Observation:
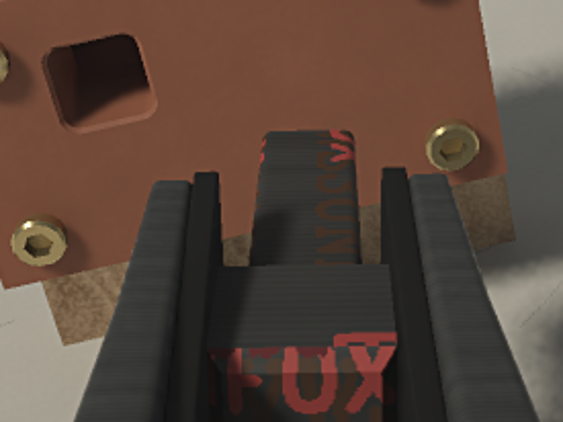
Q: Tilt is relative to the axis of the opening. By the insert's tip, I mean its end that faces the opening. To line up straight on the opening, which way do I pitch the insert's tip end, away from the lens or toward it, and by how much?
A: Toward the lens, 5°

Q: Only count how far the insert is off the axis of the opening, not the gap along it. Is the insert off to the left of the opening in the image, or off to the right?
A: It's off to the right.

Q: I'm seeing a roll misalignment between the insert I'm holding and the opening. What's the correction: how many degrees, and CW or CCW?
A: 11° CCW

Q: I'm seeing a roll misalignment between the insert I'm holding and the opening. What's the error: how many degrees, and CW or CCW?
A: 11° CW

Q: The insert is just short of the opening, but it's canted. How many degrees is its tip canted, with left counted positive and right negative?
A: -6°
